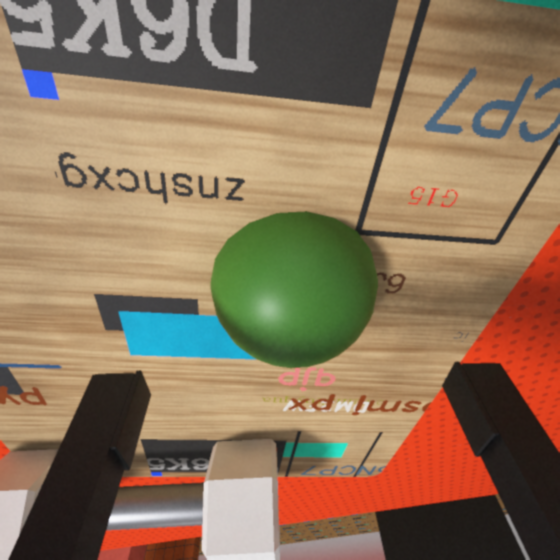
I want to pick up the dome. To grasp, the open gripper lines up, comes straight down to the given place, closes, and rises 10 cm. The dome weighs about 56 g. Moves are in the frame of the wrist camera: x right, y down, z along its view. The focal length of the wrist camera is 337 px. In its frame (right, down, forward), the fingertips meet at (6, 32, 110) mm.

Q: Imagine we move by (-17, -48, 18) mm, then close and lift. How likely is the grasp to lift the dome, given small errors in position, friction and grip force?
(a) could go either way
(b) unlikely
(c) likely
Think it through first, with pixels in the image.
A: Open fingertips: (119, 239) and (379, 236)
Their height above the table: 4 mm
Way in: clear.
The fingers overlap it by 25 mm from their tips.
They only catch its edge, so the first finger pushes it aside.
Answer: b

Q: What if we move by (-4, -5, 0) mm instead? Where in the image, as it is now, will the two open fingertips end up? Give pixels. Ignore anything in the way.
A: (133, 365) and (433, 357)

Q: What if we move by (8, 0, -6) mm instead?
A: (165, 389) and (483, 380)
